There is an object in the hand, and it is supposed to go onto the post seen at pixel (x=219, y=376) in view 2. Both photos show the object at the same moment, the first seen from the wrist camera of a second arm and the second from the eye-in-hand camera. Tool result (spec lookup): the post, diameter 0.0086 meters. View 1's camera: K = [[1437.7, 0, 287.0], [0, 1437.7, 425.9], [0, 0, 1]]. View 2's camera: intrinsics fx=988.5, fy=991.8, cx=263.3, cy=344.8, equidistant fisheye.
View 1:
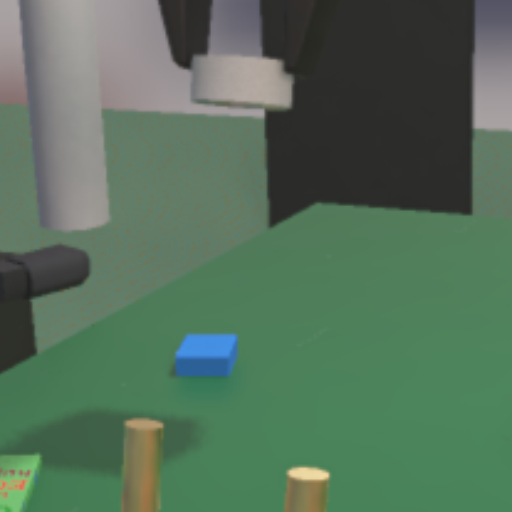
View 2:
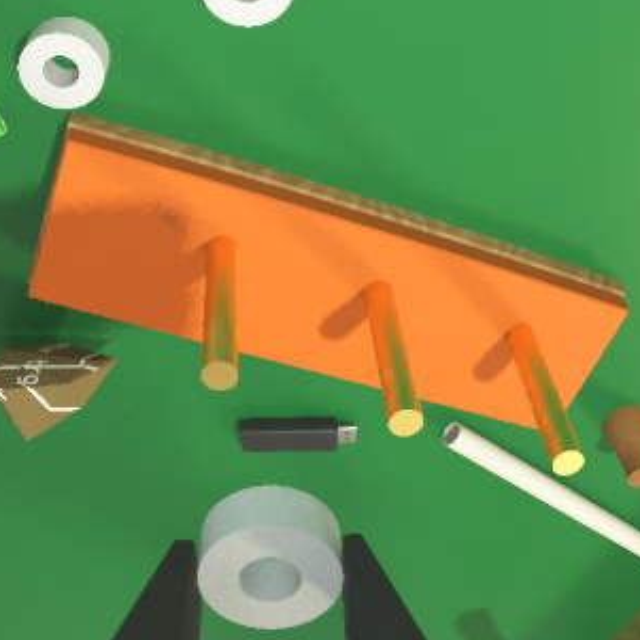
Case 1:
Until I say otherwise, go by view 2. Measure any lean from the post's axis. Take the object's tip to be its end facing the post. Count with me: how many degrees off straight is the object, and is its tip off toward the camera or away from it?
5 degrees, away from the camera.
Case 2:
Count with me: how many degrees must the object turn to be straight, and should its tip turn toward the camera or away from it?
5 degrees, toward the camera.
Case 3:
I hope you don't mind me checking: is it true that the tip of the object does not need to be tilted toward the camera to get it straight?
No
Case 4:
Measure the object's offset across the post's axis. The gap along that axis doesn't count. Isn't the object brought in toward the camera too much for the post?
Yes
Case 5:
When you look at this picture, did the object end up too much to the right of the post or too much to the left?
right
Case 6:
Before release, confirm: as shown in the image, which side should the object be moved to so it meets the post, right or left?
Left
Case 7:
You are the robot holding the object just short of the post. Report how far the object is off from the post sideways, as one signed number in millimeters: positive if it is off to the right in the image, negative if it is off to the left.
+9.3 mm
